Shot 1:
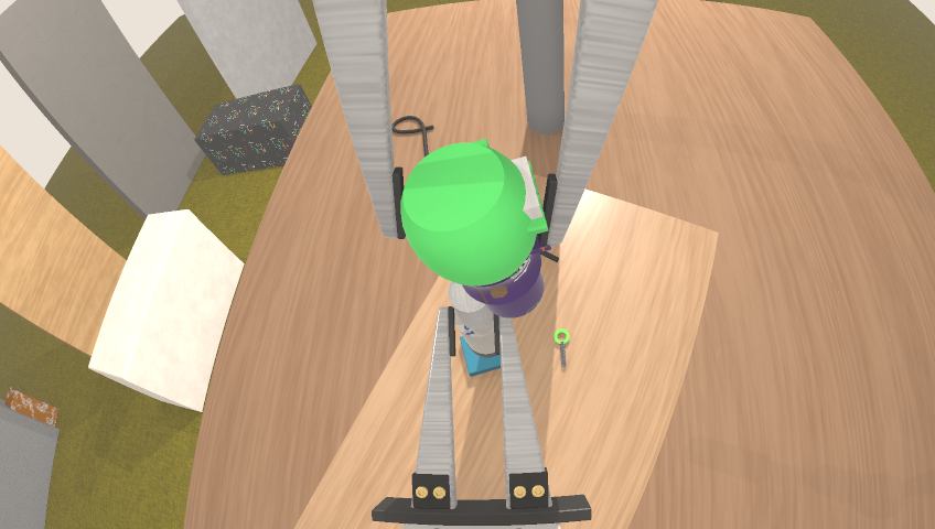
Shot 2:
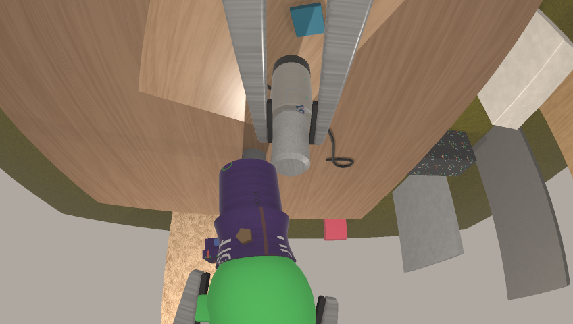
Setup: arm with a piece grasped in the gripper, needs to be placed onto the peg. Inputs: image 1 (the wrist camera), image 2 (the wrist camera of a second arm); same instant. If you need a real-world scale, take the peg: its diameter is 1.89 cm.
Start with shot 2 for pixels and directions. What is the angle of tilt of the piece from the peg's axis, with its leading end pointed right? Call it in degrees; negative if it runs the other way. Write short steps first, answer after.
Leading end at [247, 175]
50 mm back along its center line: [258, 288]
If it were straight, that would be at [237, 288]
The difference has a component of 21.3 px right
At about 2.72 px/mm, that's 21.3 / 2.72 = 7.8 mm
Its back end leans asin(7.8 / 50) = 9° that way, so its leading end points left
Answer: -9
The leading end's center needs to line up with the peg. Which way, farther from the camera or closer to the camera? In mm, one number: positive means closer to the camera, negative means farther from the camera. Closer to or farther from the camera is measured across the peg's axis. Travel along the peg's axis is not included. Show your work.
Shot 2: leading end at [247, 175], peg at [290, 167]
Shot 1: leading end at [512, 287], peg at [468, 290]
Let g be the gap along the axis, d the offset away from shot 2's camera, and s the offset to the right in shot 2
s ≈ -19.3 mm
In shot 2 it looks 3.6 mm out along the axis: 0.82 g + 0.57 d + 0.05 s = 3.6
In shot 1 it looks -5.9 mm out along the axis: 0.39 g + 0.84 d + 0.38 s = -5.9
Solving: g = 6.5 mm, d = -1.3 mm
Answer: -1.3
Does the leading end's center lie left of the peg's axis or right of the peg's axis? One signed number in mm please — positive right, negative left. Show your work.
Leading end at [247, 175], peg at [290, 167]
Gap along the axis ≈ 6.7 mm
Pushed straight on, it lands at [249, 163]
Its miss has a component of 41.2 px left
Scale that way ≈ 2.14 px/mm
Offset = 41.2 / 2.14 = 19.3 mm
Answer: -19.3
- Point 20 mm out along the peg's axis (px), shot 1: [461, 271]
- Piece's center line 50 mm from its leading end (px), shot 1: [478, 229]
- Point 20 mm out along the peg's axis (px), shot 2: [289, 206]
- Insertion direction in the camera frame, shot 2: [0.01, -0.80, 0.60]
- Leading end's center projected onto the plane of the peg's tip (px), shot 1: [513, 293]
